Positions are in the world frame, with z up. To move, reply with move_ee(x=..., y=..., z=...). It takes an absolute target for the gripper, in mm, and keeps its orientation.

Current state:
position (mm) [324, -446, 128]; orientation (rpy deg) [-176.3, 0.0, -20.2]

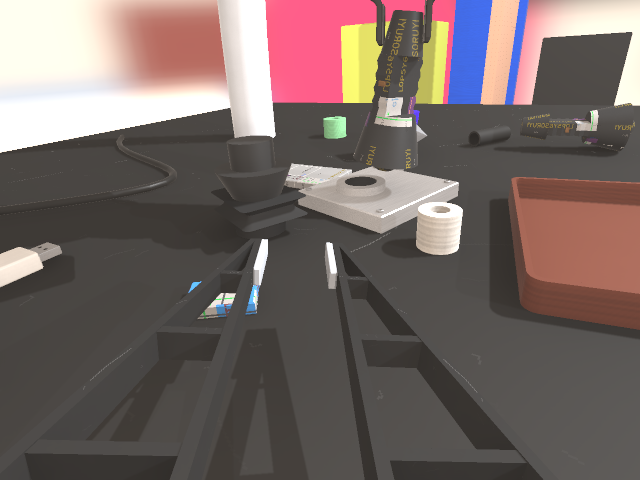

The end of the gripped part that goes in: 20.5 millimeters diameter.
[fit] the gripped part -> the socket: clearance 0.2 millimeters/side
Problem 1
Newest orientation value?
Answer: [-176.3, 0.0, -20.2]
